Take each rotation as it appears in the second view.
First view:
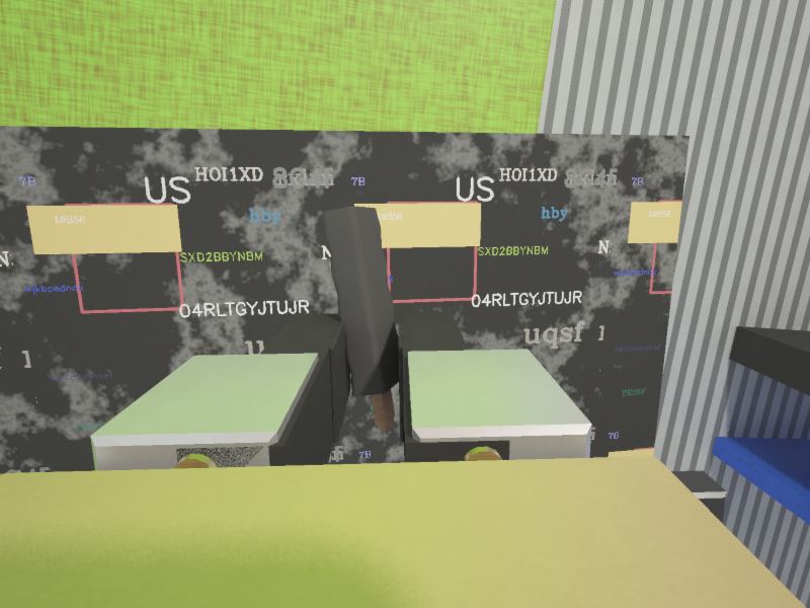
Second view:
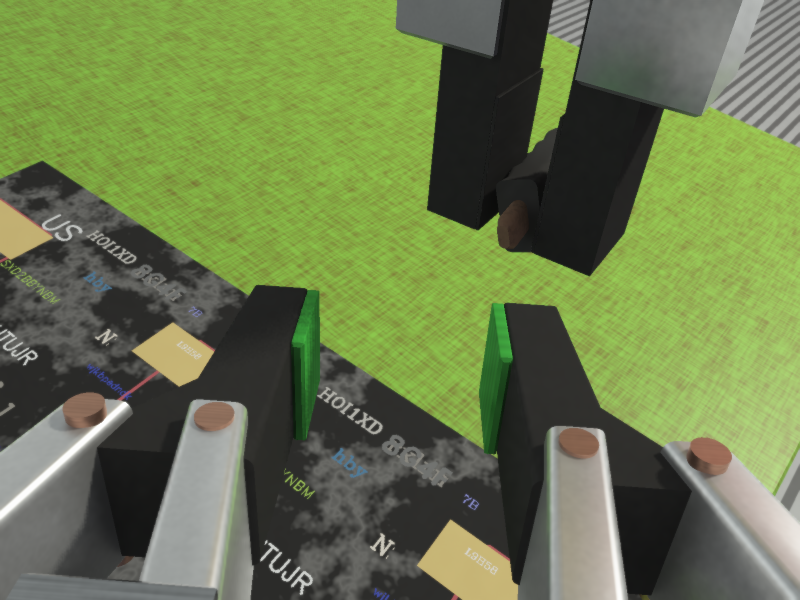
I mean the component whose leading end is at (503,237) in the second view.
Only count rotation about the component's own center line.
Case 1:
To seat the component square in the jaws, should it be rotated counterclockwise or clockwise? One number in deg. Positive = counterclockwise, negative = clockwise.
-20

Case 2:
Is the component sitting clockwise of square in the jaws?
no
